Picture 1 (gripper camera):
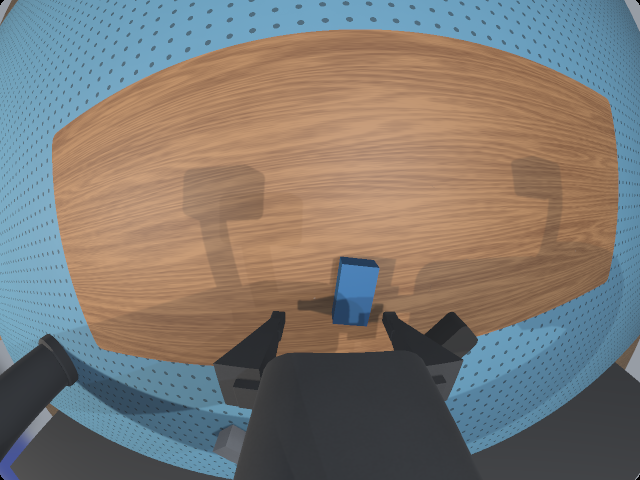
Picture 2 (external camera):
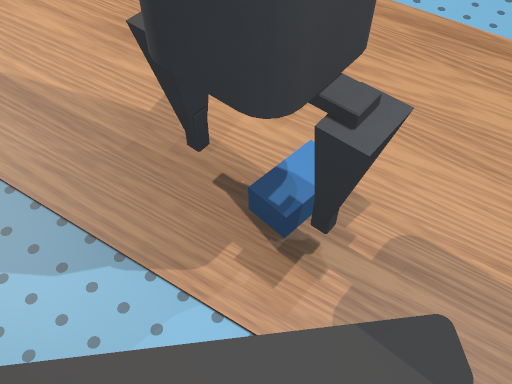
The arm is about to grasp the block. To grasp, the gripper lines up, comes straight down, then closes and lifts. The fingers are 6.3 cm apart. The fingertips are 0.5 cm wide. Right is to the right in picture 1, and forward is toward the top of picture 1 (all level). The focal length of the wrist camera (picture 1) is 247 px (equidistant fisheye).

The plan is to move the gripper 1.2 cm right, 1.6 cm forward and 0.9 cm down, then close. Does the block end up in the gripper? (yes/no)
yes

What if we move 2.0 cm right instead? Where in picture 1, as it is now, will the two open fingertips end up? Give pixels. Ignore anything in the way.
(315, 317) and (410, 314)

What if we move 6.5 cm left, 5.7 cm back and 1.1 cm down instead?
(215, 362) and (289, 370)
